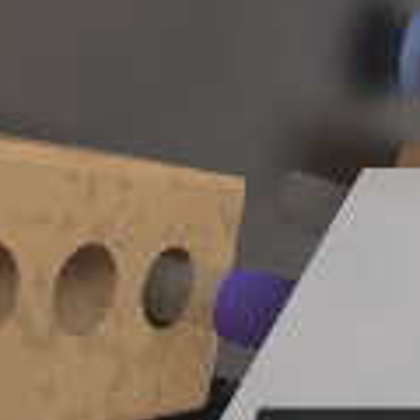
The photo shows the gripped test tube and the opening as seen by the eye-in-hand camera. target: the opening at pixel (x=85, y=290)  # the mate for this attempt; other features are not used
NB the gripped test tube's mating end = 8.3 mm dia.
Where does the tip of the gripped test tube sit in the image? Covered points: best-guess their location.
x=274, y=191
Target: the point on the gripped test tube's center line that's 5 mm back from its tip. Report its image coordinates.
x=302, y=201
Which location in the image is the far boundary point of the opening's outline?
x=115, y=293
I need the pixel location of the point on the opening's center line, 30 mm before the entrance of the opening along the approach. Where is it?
x=293, y=343
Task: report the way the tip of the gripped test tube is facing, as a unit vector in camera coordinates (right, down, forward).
[-0.91, -0.30, 0.29]
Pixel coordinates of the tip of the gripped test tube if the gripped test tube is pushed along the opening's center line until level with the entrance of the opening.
x=249, y=186
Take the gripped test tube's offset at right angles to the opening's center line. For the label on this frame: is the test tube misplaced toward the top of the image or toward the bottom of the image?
Top
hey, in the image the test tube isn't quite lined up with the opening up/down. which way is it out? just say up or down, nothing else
up
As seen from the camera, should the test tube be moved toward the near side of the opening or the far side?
near
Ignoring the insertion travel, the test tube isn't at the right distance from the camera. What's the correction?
Bring it closer to the camera.
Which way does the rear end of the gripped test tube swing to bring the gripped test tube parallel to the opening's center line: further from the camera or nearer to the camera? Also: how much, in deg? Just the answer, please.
Nearer, 4.9°
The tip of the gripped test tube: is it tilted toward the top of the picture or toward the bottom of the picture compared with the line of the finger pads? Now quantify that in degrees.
Up, 8.2°
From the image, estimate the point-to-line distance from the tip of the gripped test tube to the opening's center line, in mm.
38.0 mm
